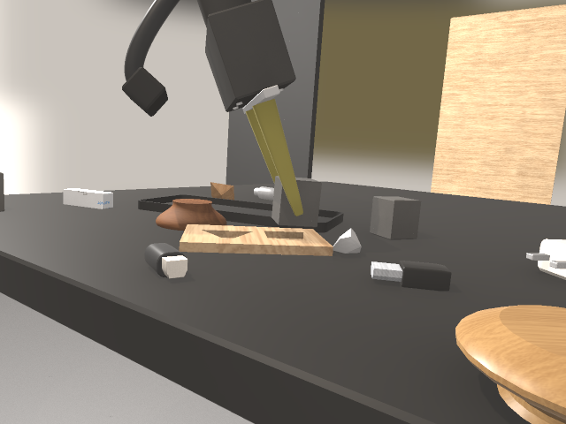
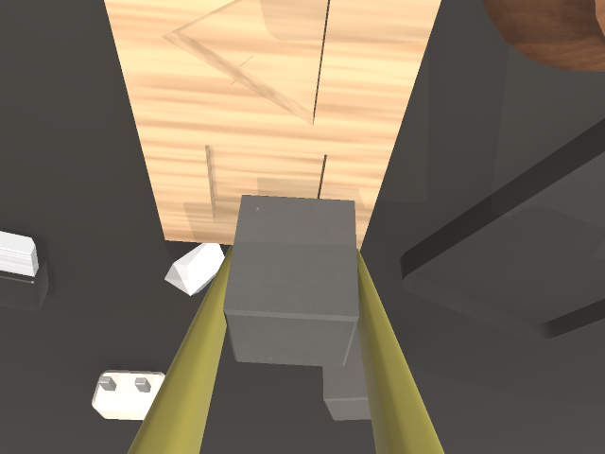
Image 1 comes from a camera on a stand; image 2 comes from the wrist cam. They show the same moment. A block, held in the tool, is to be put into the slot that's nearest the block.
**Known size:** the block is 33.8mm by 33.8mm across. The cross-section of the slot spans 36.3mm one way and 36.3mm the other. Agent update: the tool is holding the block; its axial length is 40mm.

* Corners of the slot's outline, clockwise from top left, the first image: (263, 230), (303, 232), (312, 241), (268, 239)
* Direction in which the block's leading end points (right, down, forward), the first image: [-0.09, 0.98, 0.16]
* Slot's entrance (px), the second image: (265, 191)
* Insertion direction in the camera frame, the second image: [0.02, -0.78, 0.63]
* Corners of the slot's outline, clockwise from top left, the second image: (204, 145), (327, 154), (314, 229), (213, 222)
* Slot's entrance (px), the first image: (287, 235)
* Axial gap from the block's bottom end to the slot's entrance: 9.3 mm
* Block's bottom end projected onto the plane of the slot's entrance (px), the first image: (292, 233)
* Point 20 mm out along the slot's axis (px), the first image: (288, 212)
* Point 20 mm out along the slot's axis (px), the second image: (260, 240)
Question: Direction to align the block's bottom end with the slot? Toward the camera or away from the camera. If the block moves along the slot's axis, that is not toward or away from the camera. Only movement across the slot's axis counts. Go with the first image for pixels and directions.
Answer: Toward
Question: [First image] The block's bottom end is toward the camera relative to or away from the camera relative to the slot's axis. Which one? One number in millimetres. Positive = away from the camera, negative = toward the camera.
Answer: 12.5
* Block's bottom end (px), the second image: (297, 229)
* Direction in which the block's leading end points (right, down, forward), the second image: [0.04, -0.79, 0.61]
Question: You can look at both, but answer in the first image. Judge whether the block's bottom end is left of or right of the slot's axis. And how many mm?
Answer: 4.8 mm right
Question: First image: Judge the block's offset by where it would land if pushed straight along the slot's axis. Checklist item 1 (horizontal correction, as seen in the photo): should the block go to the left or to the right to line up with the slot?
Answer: Left
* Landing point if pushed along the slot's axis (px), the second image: (298, 208)
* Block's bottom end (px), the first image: (293, 223)
